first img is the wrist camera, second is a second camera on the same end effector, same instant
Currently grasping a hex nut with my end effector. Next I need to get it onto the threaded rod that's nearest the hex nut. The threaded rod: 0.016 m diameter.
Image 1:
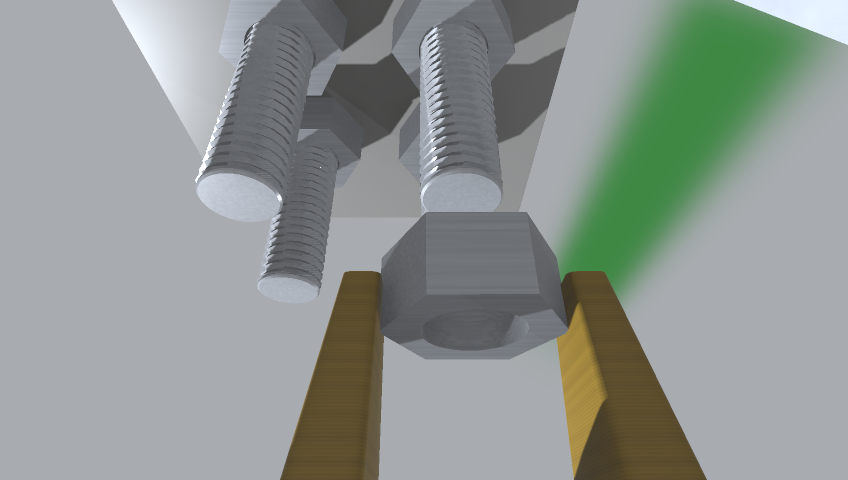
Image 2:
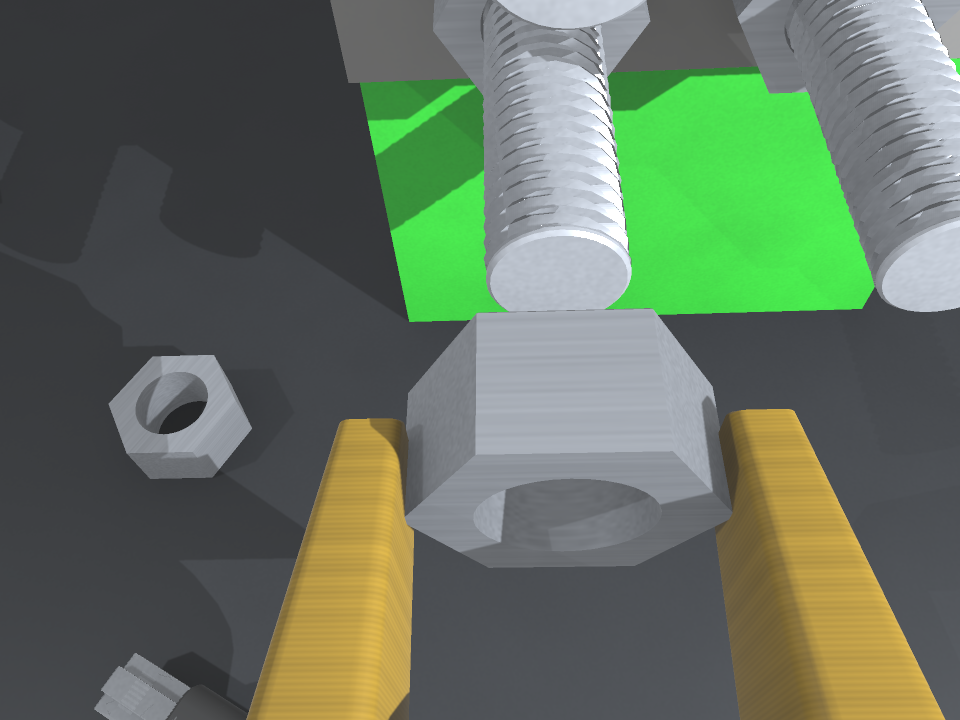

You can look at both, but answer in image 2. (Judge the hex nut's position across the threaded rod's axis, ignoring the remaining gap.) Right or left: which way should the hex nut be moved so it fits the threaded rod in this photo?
right
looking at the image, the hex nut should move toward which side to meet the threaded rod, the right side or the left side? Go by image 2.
the right side
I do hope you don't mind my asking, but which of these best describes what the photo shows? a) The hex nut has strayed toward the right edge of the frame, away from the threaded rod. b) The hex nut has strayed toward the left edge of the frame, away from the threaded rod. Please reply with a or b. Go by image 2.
b
